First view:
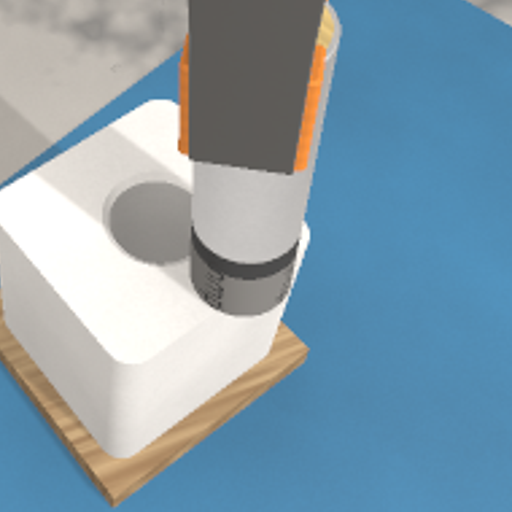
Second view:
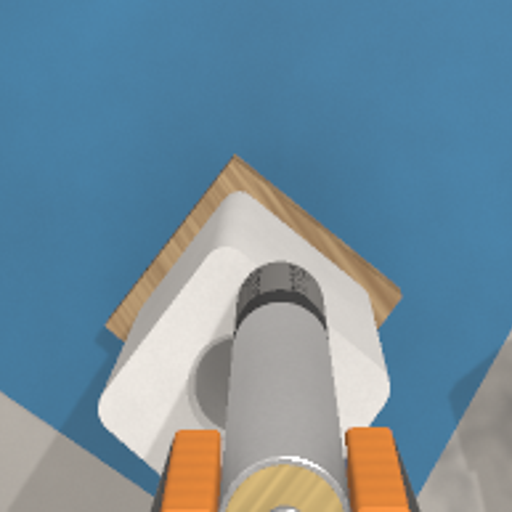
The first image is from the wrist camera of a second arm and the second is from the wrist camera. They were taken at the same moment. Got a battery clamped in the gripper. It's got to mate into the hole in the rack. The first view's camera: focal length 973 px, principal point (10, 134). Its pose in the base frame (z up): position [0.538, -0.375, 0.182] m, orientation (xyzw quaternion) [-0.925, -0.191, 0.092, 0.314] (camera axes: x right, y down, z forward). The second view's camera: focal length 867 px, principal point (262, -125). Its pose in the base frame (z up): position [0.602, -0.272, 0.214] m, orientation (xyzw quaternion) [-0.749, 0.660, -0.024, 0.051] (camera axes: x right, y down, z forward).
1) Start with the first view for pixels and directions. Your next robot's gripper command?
Swing the battery's back end 4 degrees right, pivoting on its tip. Move the battery 0.0167 m left and 0.0090 m away from the camera. Then push it straight in.
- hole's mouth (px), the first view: (158, 217)
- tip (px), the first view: (240, 273)
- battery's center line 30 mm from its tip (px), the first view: (250, 178)
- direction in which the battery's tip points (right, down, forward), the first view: [0.13, 0.61, 0.78]
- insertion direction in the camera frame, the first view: [0.05, 0.62, 0.79]
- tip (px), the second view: (280, 305)
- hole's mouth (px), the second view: (239, 388)
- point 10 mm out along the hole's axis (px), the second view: (236, 412)
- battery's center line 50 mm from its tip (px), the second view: (283, 457)
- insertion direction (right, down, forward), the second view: [0.03, 0.11, 0.99]
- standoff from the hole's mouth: 0.0008 m
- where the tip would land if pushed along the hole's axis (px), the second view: (280, 303)
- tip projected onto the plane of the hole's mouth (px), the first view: (239, 275)
